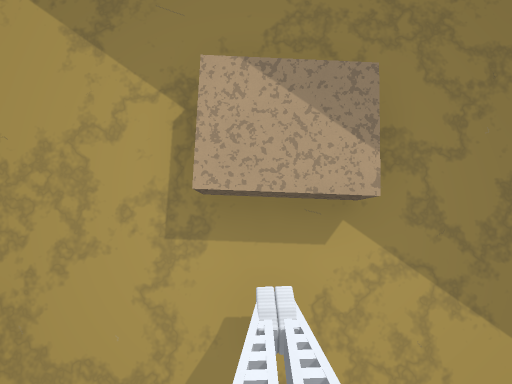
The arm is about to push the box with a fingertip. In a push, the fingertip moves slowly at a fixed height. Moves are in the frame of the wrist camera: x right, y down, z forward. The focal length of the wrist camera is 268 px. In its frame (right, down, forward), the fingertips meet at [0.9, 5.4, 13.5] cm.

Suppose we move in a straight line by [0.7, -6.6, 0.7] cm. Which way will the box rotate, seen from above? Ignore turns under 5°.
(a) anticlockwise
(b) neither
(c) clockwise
b
